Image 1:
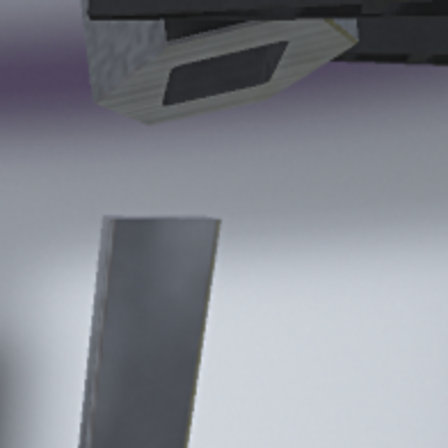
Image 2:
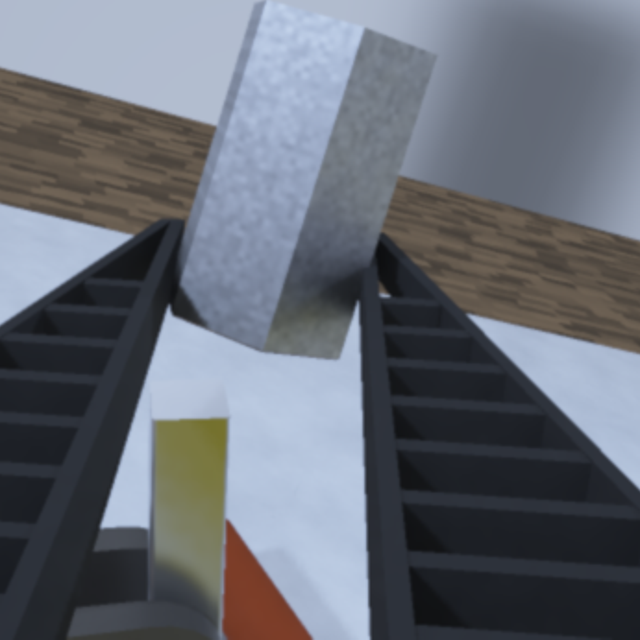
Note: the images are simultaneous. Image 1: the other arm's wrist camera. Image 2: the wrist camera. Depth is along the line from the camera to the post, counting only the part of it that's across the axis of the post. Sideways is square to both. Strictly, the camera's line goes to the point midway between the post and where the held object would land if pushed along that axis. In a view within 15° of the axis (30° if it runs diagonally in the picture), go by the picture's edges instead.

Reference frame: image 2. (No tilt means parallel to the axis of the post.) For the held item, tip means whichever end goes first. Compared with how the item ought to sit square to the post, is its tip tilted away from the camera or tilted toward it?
Toward it
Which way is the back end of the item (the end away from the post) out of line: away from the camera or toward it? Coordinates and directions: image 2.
Away from the camera
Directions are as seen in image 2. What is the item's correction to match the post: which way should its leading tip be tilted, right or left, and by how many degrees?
Right, 15 degrees
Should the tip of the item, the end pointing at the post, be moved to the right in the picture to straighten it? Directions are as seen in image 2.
Yes
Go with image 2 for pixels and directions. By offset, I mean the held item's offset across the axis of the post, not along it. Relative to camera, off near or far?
Near
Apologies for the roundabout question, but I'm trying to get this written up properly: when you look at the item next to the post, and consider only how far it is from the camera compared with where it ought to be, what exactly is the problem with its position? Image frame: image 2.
It's too close to the camera
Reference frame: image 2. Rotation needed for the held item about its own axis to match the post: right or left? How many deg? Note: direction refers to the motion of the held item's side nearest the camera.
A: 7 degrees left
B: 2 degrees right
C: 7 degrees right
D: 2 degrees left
B
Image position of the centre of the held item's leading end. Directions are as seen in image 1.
(221, 75)
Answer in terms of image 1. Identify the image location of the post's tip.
(159, 217)
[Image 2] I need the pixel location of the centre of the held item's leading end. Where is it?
(249, 326)
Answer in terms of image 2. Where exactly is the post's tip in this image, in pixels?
(188, 398)
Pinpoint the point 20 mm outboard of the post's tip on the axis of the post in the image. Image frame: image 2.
(192, 251)
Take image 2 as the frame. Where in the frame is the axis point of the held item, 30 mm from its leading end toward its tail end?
(326, 82)
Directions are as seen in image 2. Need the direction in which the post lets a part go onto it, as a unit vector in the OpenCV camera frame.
[-0.05, 0.94, 0.34]
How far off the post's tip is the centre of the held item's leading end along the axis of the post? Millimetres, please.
12.4 mm
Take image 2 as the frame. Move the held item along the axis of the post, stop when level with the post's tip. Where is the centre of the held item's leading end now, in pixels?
(245, 417)
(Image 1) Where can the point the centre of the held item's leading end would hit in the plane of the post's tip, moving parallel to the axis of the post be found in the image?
(202, 215)
